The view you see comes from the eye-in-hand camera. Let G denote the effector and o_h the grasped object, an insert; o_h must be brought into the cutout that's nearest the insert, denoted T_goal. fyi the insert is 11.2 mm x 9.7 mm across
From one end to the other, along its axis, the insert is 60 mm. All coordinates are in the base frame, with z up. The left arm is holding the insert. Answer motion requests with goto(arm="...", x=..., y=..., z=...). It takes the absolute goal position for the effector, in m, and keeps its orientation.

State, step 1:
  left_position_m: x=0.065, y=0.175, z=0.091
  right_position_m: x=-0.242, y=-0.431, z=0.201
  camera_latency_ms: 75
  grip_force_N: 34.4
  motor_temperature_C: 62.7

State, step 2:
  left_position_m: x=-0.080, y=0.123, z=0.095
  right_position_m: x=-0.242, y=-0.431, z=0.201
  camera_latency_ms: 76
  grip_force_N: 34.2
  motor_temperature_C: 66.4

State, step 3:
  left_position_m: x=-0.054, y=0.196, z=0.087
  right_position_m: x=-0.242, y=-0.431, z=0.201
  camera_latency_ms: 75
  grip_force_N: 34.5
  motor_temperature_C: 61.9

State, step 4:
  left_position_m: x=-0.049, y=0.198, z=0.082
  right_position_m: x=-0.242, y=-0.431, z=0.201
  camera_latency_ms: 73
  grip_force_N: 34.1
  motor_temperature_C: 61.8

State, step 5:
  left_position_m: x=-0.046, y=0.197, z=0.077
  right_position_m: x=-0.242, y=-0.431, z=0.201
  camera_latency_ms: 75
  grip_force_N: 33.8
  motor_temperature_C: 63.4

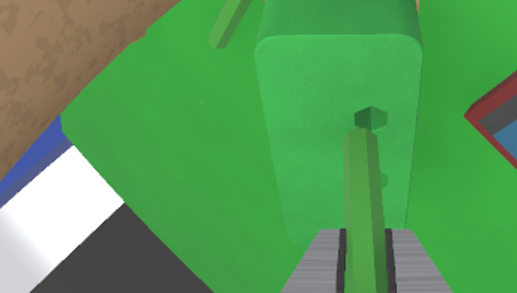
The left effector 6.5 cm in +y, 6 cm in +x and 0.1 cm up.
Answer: goto(arm="left", x=0.014, y=0.262, z=0.078)
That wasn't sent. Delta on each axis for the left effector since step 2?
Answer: x=0.034, y=0.074, z=-0.018
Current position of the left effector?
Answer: x=-0.046, y=0.197, z=0.077
